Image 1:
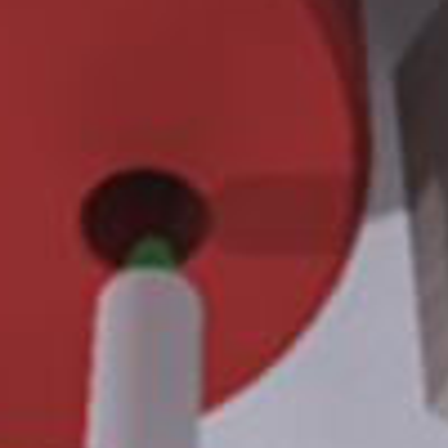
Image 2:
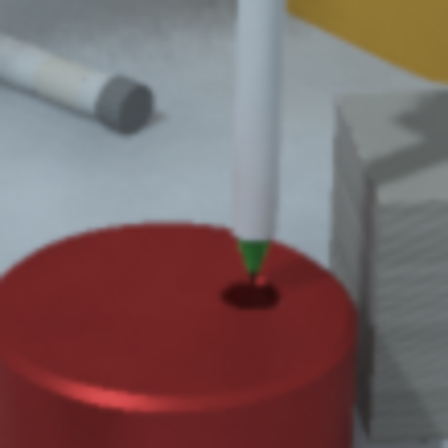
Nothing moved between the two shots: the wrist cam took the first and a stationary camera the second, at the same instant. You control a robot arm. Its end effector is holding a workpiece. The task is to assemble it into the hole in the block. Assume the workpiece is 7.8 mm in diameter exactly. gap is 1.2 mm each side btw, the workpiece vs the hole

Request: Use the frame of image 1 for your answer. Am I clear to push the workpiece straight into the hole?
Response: Yes. It's lined up and straight, so slide it straight in.
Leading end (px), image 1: (152, 232)
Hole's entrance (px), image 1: (144, 224)
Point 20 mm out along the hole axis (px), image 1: (135, 386)
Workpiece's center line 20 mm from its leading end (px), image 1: (145, 396)
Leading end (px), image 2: (253, 281)
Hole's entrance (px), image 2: (252, 294)
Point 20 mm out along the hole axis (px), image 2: (255, 191)
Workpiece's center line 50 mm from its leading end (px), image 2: (261, 16)
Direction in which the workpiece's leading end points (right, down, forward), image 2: [-0.04, 0.88, 0.47]
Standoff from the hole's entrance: 2.0 mm
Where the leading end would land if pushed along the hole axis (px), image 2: (252, 291)
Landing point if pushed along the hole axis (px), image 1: (153, 217)
